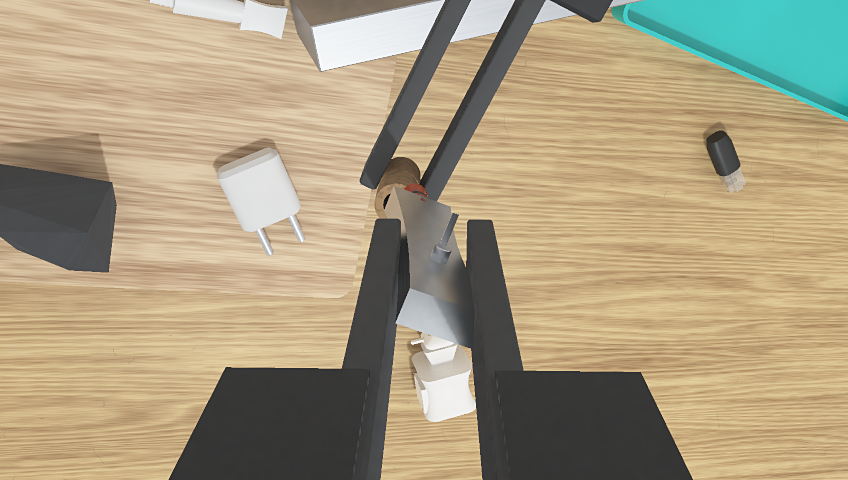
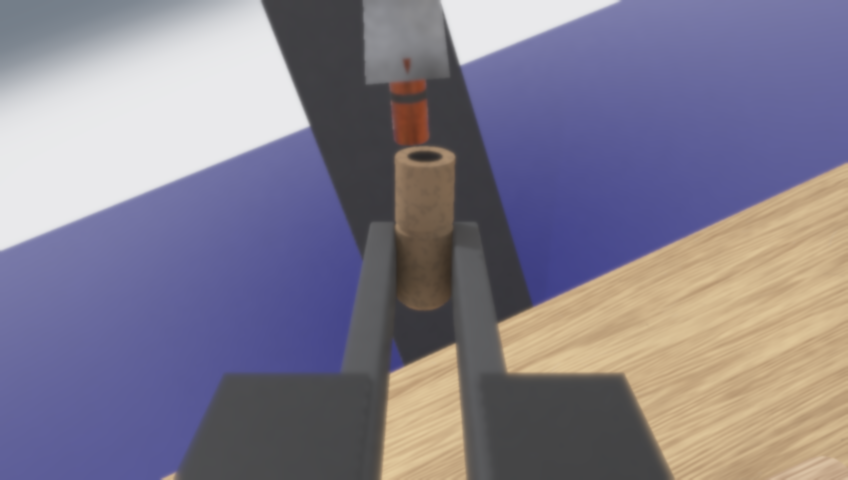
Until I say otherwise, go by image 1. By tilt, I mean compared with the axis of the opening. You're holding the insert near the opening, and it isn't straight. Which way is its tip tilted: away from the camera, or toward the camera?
away
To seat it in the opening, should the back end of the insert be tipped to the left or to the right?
left
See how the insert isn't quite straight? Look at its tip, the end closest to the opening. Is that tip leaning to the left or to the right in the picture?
Left
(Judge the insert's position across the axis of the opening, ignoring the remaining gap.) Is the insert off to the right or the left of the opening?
It's off to the right.
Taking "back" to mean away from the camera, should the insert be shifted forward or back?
back
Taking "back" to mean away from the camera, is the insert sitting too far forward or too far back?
too far forward
